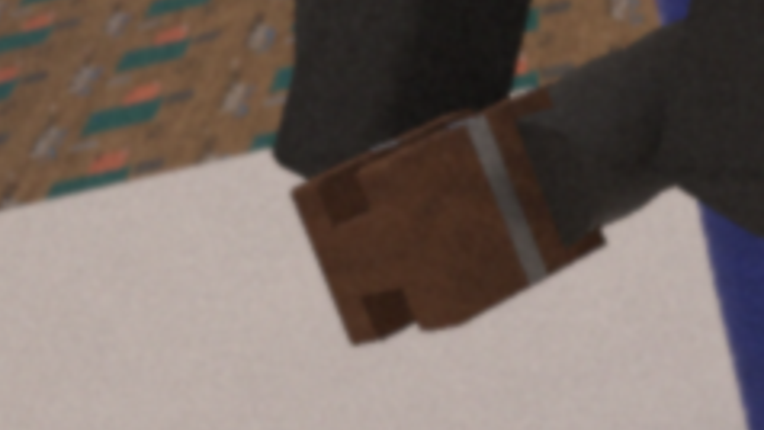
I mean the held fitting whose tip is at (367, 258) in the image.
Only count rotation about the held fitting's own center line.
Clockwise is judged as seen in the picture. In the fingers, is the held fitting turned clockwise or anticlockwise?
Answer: Anticlockwise
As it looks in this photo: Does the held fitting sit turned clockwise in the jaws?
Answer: No
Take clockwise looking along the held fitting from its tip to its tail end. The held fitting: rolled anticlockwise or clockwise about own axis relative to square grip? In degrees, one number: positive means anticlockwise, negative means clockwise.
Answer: 15
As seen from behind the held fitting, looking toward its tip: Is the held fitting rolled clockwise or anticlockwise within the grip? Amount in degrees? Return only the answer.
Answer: Clockwise, 15°
